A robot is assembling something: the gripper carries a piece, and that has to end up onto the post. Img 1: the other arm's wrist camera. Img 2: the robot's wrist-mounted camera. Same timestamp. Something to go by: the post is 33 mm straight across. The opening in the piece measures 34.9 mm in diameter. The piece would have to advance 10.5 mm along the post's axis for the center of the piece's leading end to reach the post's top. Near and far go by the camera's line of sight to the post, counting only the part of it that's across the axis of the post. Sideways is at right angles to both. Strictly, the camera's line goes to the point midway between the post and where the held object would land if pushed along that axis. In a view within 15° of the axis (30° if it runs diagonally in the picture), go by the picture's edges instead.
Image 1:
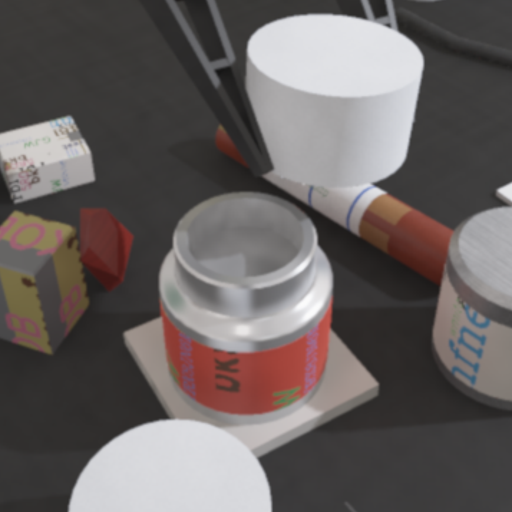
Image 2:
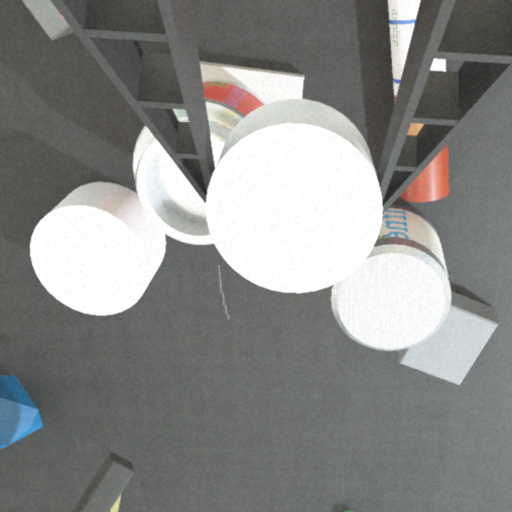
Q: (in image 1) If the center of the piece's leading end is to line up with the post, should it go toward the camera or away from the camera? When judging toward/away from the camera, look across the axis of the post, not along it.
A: toward
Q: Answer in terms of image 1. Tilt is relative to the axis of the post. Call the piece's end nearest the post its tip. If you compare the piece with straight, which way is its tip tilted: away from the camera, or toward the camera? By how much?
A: Toward the camera, 2 degrees
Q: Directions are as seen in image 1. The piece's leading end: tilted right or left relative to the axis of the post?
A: left
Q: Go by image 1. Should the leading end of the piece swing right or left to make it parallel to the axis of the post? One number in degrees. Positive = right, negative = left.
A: 3
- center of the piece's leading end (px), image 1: [324, 140]
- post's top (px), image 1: [245, 235]
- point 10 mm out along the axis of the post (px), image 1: [244, 201]
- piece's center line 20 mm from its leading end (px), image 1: [333, 67]
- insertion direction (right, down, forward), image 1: [0.01, 0.79, 0.62]
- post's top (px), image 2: [194, 190]
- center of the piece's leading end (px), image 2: [295, 180]
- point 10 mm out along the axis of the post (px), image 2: [186, 202]
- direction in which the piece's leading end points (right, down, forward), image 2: [0.00, -0.55, 0.83]
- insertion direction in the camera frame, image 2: [0.07, -0.55, 0.83]
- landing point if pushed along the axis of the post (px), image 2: [299, 167]
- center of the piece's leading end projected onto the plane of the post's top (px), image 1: [322, 174]
